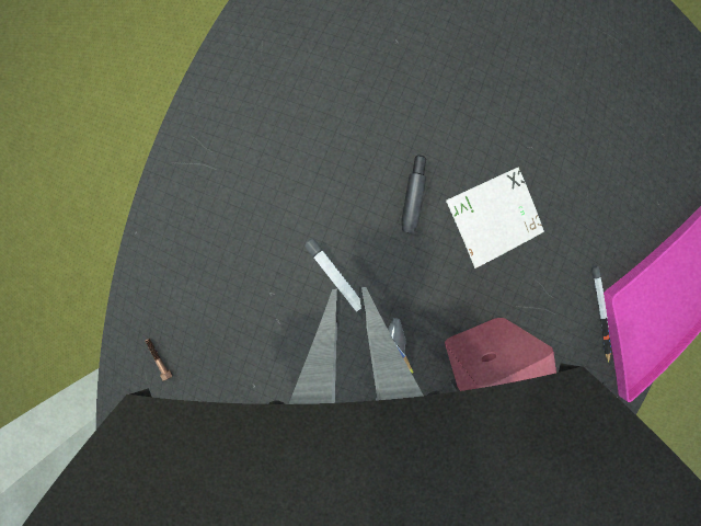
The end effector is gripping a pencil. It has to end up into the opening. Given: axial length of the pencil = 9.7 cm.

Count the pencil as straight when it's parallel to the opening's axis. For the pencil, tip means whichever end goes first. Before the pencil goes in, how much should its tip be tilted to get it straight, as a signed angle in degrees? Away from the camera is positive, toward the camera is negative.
+5°

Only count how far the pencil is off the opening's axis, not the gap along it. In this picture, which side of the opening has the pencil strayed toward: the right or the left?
It has strayed toward the left.

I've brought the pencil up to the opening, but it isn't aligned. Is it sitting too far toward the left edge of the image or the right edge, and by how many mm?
The left edge, 45.5 mm

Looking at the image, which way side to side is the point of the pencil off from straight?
Right

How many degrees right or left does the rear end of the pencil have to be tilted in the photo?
19° right.

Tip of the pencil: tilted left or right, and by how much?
Right by 19°
